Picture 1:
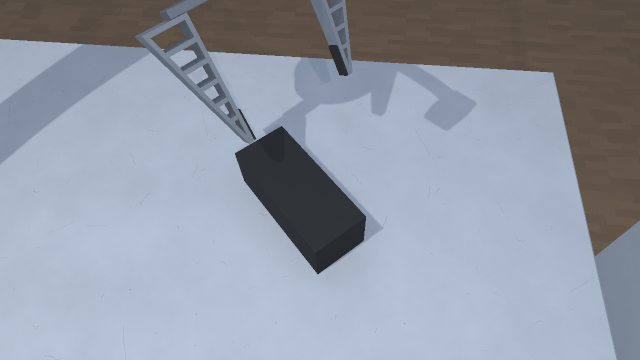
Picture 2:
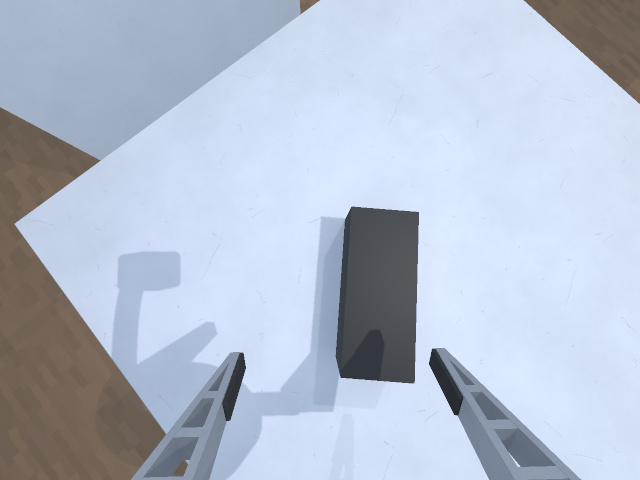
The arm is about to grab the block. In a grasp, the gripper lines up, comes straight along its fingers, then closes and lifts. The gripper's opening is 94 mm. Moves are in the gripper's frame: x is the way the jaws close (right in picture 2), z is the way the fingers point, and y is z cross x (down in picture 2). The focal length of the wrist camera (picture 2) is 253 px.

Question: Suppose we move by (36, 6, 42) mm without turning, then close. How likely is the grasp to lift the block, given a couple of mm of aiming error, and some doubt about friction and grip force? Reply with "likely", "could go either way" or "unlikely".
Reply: could go either way

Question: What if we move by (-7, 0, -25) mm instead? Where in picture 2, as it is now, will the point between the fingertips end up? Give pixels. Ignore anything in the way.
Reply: (325, 407)

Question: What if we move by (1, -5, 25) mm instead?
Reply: (336, 317)

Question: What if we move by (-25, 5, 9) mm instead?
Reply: (289, 351)

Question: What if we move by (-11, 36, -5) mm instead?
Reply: (317, 415)

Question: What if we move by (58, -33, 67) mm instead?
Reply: (412, 244)

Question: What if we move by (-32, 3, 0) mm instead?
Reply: (276, 364)

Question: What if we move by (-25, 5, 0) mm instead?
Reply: (289, 365)

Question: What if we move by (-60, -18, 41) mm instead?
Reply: (237, 285)
